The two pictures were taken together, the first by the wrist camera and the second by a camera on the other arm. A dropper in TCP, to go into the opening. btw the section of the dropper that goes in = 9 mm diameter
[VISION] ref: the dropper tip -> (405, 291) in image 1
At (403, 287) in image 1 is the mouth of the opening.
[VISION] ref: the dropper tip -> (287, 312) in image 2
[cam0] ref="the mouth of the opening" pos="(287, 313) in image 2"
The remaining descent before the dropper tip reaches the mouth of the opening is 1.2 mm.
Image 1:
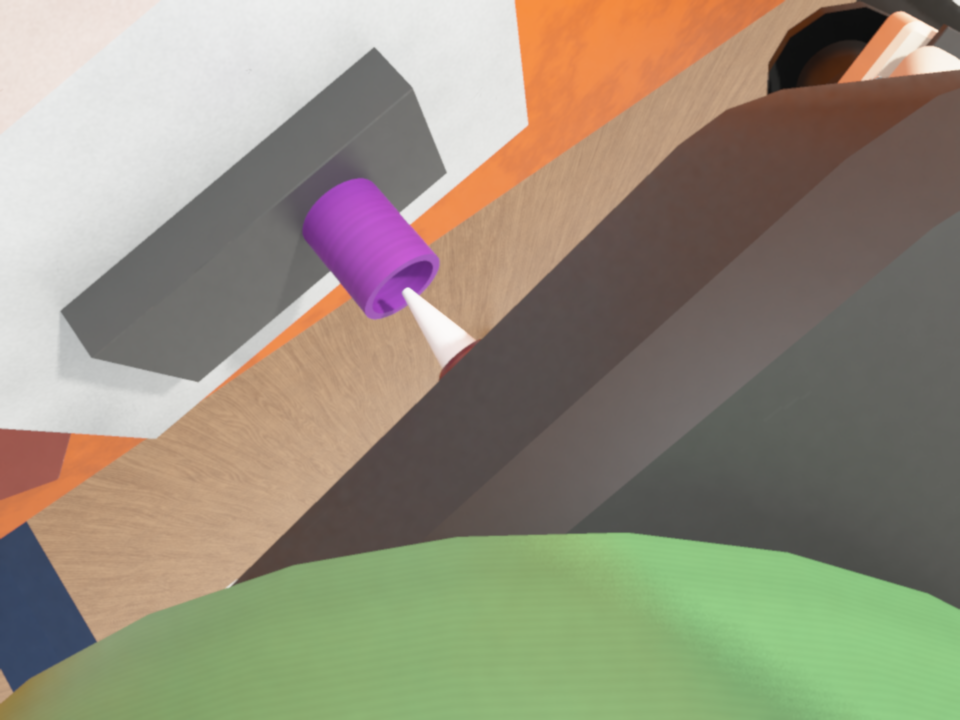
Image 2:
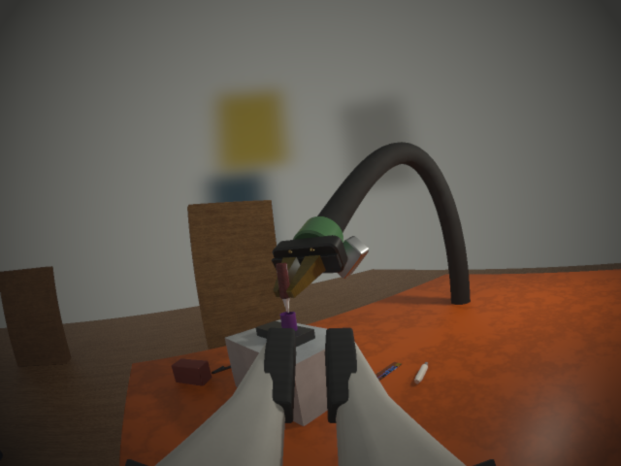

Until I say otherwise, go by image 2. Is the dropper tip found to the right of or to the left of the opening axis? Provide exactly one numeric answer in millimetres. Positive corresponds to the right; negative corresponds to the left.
1

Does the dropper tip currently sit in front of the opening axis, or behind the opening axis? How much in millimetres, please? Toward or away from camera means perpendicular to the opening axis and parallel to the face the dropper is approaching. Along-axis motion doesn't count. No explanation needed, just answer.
behind, 1 mm

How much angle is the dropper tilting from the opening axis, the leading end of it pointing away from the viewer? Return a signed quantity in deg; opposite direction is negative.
0
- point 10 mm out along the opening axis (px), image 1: (433, 323)
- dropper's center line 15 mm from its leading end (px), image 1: (451, 346)
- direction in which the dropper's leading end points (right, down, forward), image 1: [-0.63, -0.74, 0.22]
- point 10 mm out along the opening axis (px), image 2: (286, 305)
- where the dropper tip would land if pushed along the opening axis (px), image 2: (288, 313)
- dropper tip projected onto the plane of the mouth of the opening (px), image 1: (401, 286)

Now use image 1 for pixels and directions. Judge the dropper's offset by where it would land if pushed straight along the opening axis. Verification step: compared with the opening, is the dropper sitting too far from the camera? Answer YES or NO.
NO

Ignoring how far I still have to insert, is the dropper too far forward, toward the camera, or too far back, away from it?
It's too far forward.
